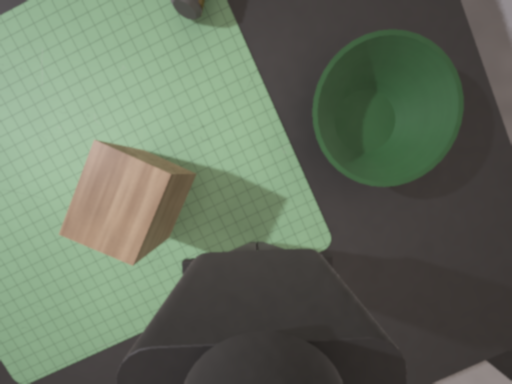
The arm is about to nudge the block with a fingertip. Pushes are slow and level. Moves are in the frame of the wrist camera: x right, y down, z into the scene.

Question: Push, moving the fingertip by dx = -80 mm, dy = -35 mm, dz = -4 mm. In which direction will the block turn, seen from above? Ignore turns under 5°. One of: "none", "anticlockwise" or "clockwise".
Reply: none
